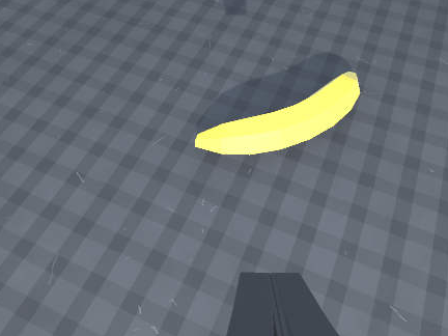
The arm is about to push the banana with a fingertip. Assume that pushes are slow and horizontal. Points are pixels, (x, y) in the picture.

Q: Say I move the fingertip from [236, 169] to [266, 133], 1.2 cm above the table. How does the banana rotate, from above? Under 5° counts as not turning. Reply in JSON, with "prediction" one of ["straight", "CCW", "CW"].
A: {"prediction": "CW"}
